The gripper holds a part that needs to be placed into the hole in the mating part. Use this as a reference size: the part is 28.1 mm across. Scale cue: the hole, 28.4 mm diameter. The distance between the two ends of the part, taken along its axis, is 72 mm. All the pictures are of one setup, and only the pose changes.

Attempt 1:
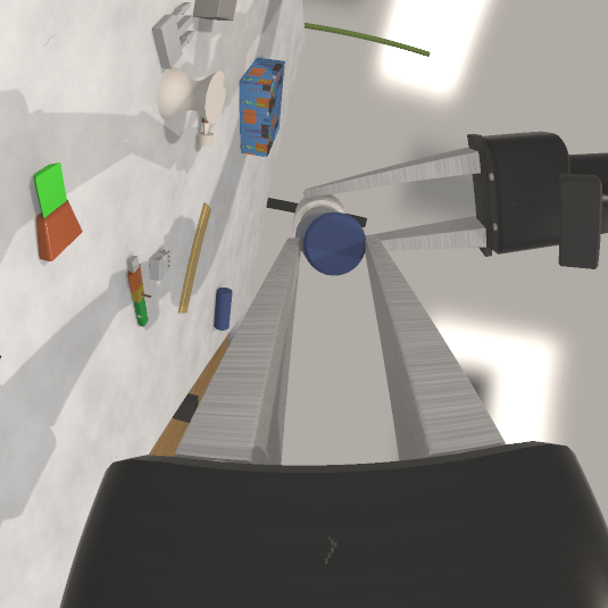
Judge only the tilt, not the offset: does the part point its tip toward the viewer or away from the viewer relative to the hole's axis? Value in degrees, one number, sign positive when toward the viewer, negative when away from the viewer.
-16
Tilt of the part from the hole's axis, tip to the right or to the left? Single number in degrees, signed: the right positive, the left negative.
-7
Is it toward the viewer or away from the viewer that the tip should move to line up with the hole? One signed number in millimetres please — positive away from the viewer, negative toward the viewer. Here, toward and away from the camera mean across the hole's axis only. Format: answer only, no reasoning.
-0.5
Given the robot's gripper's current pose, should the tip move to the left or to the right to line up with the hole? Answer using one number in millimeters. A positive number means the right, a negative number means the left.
2.2
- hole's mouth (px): [320, 227]
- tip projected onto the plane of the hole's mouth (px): [317, 227]
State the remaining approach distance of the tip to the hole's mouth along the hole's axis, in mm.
Hard to tell at this size: roughly 0 to 20 mm. A closer look would help.

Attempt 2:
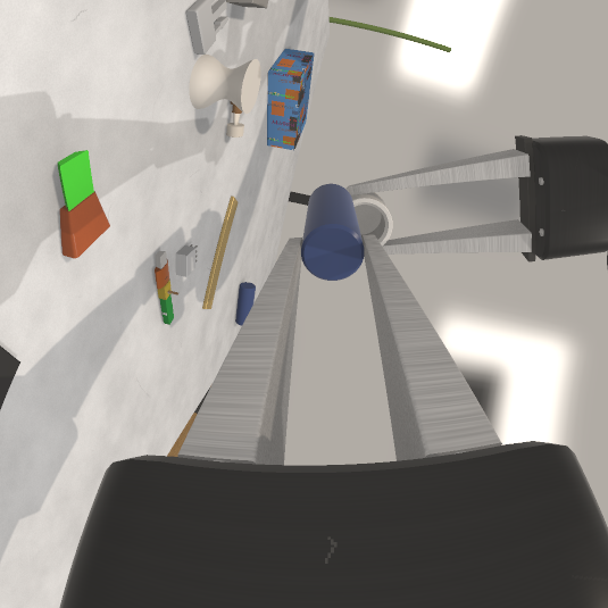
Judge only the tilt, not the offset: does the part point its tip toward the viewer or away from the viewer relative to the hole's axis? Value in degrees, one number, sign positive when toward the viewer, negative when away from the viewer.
3
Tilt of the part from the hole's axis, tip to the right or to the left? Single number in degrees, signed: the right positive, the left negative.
-1
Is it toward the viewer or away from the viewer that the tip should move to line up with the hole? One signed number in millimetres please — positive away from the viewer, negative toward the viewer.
17.4
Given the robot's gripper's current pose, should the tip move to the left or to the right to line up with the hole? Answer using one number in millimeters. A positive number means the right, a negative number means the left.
19.5
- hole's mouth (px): [364, 226]
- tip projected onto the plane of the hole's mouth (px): [330, 204]
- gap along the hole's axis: 0.8 mm

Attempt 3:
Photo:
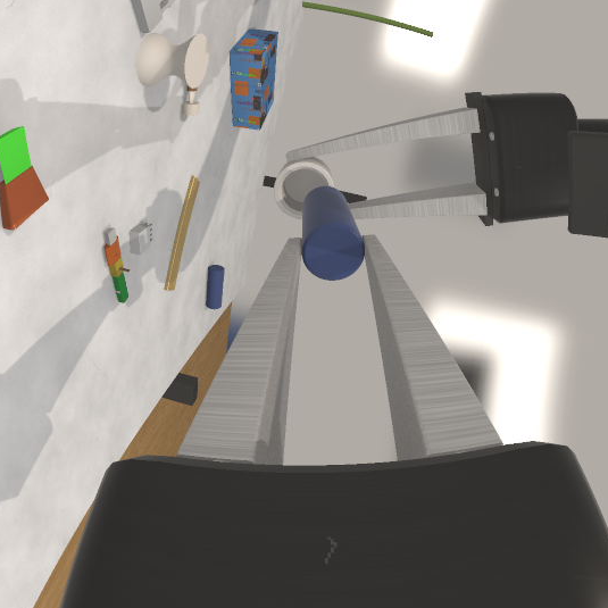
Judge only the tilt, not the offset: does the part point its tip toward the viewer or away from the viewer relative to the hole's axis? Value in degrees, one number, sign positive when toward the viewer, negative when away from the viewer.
-1
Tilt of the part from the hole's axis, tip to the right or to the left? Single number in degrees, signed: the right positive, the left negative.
-2
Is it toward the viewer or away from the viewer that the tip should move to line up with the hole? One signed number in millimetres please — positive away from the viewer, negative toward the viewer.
-9.3
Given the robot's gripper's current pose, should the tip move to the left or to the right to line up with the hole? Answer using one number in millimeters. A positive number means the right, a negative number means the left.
-13.7
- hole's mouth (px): [303, 191]
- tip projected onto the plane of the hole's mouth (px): [324, 206]
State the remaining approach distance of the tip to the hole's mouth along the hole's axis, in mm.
Hard to tell at this size: roughly 0 to 6 mm. A closer look would help.
